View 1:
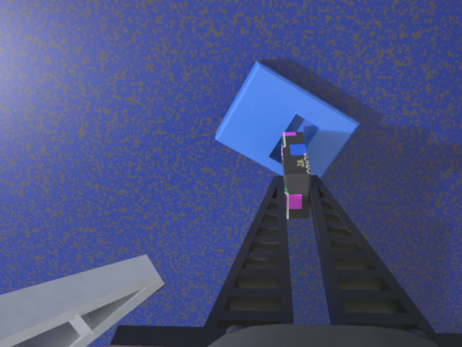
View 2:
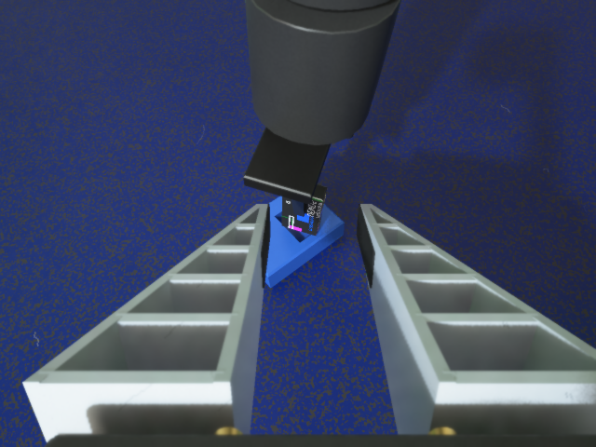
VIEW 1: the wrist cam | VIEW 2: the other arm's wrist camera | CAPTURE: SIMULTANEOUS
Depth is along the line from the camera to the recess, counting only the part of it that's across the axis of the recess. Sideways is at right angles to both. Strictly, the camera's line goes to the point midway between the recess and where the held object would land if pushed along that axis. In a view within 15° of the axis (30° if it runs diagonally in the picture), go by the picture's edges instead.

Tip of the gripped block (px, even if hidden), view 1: (291, 151)
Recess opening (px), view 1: (293, 142)
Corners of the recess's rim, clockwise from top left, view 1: (296, 113), (319, 127), (291, 169), (268, 156)
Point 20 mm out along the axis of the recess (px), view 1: (300, 156)
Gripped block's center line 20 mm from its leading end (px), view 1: (294, 171)
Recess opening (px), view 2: (295, 223)
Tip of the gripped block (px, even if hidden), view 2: (301, 224)
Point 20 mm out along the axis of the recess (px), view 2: (293, 203)
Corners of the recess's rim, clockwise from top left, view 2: (274, 216), (291, 204), (317, 230), (299, 242)
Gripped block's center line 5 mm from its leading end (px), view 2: (301, 220)
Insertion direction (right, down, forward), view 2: [0.05, 0.56, 0.83]
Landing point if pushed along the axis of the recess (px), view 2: (301, 226)
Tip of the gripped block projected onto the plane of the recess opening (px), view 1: (291, 150)
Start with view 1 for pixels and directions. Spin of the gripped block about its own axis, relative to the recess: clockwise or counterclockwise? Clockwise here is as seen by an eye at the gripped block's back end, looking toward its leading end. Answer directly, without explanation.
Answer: Counterclockwise
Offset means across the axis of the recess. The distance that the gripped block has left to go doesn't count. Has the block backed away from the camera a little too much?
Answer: Yes
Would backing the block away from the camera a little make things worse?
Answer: Yes
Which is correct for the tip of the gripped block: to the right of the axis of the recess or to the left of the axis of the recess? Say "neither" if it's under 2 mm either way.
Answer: Left
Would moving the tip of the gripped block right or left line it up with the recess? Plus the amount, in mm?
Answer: Right, 2.7 mm
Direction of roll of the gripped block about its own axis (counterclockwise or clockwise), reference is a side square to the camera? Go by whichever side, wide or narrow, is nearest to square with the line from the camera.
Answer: Clockwise
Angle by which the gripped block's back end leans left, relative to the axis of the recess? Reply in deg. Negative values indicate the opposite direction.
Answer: 8
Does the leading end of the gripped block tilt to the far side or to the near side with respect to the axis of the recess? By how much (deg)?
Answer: Near side, 5 degrees
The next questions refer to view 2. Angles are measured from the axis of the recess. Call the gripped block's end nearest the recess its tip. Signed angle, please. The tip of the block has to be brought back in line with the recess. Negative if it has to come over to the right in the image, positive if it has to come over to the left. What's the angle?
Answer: -5°
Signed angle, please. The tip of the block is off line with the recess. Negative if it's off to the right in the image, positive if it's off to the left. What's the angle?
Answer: 5°
